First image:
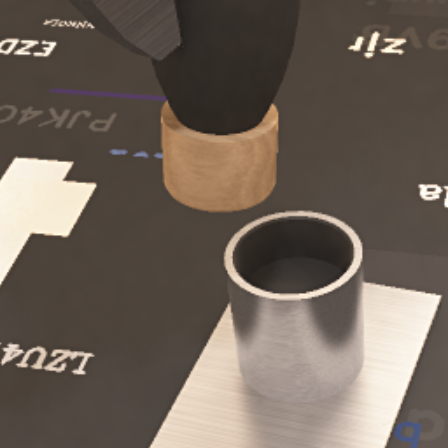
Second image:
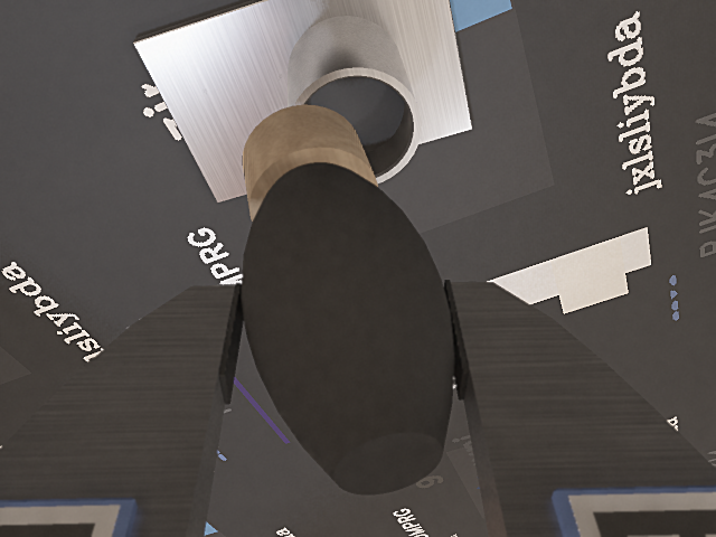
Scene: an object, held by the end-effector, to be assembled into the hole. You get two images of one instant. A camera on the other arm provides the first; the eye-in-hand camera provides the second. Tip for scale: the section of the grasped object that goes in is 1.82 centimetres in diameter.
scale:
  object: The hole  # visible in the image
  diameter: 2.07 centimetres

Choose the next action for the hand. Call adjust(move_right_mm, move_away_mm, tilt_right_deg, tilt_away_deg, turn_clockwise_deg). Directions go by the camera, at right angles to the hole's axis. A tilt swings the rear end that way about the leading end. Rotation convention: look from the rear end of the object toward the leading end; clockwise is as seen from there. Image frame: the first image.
adjust(11.2, 3.4, -6, -4, 0)
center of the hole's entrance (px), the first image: (293, 253)
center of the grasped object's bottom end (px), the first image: (219, 183)
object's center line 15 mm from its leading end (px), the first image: (219, 97)
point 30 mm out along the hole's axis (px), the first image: (281, 103)
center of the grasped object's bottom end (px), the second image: (301, 156)
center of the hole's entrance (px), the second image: (355, 132)
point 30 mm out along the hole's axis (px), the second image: (371, 231)
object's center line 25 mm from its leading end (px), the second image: (332, 264)
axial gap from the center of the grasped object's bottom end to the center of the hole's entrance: 18.7 mm
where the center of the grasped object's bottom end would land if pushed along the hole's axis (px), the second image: (299, 101)
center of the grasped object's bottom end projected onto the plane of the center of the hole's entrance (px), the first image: (231, 272)
